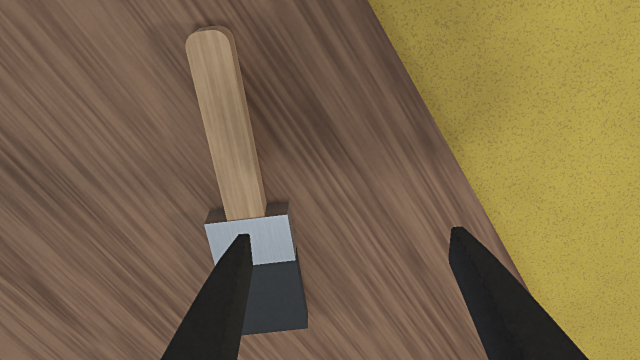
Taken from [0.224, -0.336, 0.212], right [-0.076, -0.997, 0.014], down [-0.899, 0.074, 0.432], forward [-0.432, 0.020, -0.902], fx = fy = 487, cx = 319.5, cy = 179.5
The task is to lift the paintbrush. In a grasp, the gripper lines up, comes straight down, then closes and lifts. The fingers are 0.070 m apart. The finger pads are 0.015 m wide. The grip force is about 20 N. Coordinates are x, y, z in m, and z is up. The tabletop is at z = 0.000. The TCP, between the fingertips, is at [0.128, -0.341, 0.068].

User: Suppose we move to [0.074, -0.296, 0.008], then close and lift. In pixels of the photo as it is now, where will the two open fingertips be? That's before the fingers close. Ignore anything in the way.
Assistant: [190, 278] and [326, 274]

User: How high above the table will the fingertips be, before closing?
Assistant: 0.008 m

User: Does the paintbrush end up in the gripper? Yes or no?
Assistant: Yes
